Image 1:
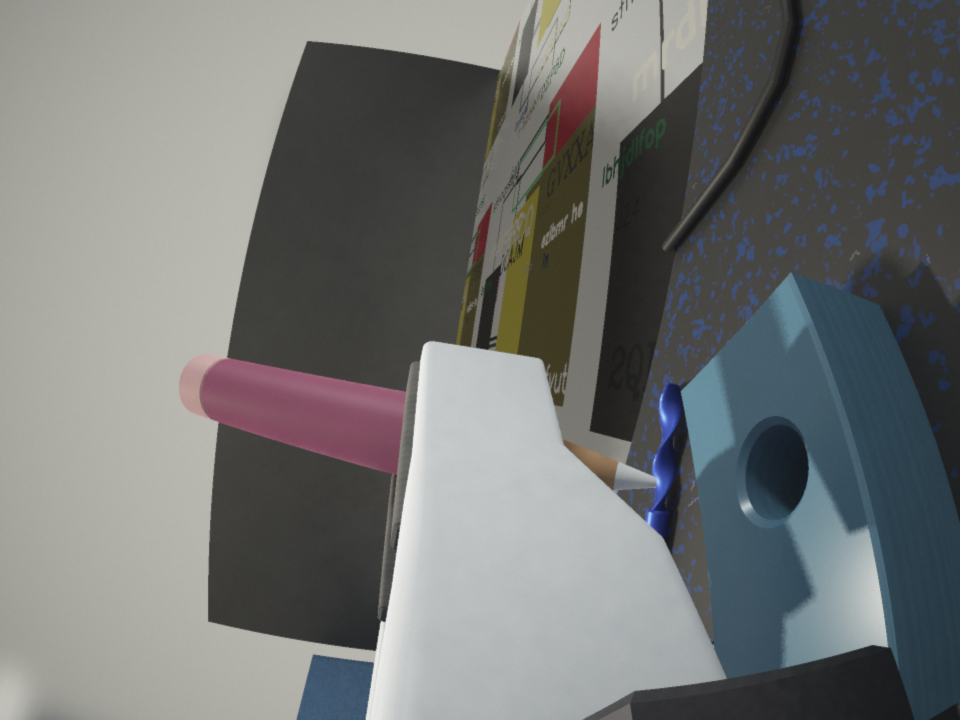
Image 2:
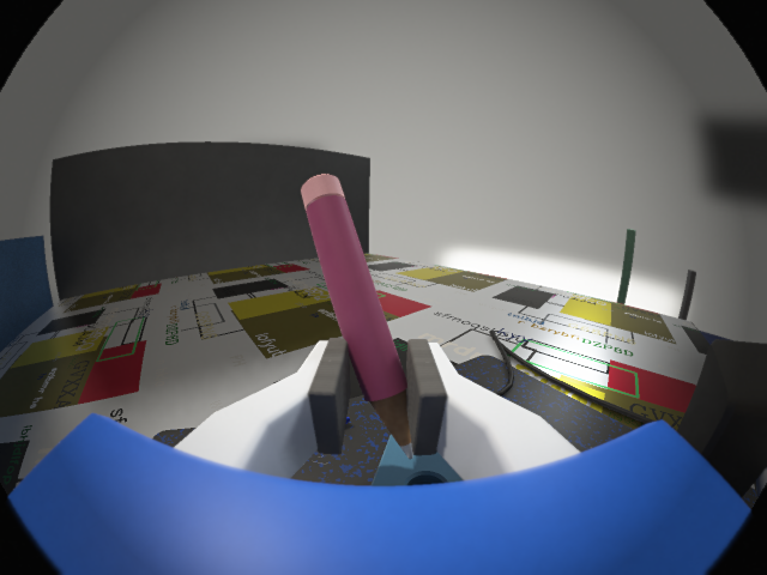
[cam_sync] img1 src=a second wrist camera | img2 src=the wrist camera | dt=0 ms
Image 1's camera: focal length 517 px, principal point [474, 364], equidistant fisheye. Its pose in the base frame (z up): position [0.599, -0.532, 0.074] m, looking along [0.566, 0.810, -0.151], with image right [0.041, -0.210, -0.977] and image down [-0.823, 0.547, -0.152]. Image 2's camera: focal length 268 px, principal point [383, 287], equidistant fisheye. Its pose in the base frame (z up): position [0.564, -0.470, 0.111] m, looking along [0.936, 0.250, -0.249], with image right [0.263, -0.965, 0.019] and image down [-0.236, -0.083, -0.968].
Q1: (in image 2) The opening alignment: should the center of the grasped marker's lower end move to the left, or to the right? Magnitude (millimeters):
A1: 8 mm right
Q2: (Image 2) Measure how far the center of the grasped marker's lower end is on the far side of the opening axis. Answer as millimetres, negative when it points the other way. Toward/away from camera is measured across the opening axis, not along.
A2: 1
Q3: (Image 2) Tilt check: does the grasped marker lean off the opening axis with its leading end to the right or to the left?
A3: right
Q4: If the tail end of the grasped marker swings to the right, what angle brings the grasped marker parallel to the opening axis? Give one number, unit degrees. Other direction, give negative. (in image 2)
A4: 25
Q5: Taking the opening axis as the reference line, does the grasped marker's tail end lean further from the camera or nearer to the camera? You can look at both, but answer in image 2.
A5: further
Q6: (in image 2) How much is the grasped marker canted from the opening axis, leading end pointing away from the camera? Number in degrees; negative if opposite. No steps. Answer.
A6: -19
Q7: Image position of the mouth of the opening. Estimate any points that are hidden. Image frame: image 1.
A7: [769, 472]
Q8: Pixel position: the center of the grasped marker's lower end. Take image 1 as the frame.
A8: [656, 483]
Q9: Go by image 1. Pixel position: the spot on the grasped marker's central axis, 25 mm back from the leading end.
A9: [514, 457]
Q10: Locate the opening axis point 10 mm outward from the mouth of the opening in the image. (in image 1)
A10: [725, 468]
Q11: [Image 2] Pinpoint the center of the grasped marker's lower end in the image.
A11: [410, 458]
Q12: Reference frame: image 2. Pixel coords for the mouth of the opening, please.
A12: [426, 488]
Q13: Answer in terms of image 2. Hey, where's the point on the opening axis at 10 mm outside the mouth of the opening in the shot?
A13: [429, 474]
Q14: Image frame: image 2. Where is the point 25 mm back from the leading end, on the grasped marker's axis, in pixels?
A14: [388, 398]
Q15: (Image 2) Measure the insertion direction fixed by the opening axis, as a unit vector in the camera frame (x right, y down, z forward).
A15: [-0.02, 0.97, 0.25]
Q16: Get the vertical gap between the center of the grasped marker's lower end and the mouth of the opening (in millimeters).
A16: 18
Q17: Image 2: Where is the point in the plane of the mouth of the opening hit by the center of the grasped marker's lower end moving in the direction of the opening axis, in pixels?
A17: [407, 484]
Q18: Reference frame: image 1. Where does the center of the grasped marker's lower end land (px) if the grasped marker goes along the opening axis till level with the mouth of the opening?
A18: [741, 488]
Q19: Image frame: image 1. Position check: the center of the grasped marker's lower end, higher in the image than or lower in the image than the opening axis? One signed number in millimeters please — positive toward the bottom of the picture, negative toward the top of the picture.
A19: 3
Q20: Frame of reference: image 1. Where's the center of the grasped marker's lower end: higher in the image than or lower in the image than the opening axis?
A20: lower
